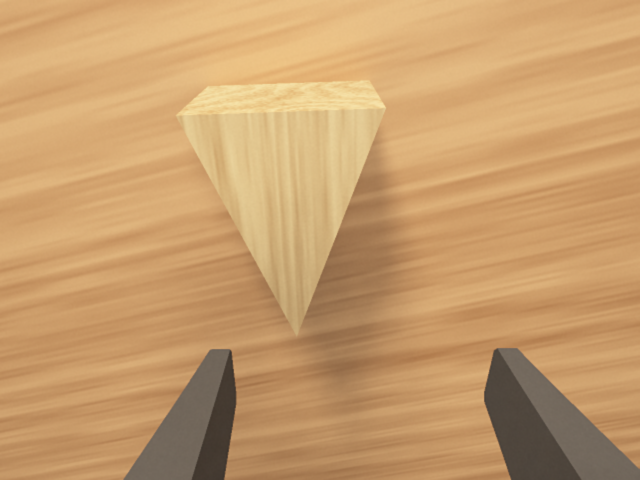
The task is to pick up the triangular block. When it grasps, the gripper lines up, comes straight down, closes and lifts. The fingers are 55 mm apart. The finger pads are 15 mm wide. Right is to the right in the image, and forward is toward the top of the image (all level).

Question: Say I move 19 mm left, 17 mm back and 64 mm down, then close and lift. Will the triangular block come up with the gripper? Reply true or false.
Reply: true

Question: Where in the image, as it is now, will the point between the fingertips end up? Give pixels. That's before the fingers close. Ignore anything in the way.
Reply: (291, 278)

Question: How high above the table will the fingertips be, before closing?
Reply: 22 mm
